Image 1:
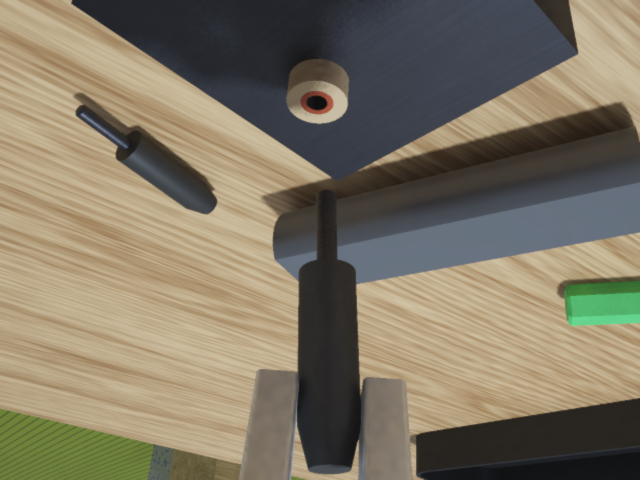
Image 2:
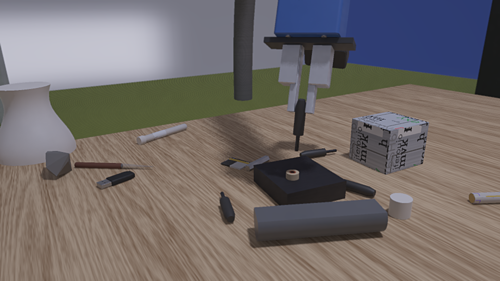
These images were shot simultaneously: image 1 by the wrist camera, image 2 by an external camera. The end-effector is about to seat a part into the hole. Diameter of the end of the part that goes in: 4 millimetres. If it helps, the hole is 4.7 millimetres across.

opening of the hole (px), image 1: [316, 102]
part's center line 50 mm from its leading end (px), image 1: [329, 446]
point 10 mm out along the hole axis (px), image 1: [313, 138]
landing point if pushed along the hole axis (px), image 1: [332, 104]
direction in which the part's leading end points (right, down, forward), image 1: [-0.01, -0.86, 0.52]
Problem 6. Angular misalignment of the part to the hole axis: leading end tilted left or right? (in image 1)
left
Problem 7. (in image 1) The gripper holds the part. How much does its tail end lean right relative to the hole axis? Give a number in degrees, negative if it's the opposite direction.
+4.1
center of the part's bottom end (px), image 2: [296, 151]
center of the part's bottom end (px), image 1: [326, 193]
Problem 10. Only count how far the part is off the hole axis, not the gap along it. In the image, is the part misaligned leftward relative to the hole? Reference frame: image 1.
No
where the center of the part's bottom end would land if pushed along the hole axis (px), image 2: [295, 172]
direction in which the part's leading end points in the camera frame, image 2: [-0.05, 0.93, 0.35]
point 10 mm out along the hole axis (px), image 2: [292, 163]
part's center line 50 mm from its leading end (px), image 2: [301, 103]
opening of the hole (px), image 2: [292, 172]
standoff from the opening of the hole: 23.9 mm
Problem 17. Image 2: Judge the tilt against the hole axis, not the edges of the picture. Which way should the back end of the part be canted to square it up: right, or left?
It should be canted left.
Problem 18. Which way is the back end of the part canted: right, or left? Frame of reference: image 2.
It's canted right.
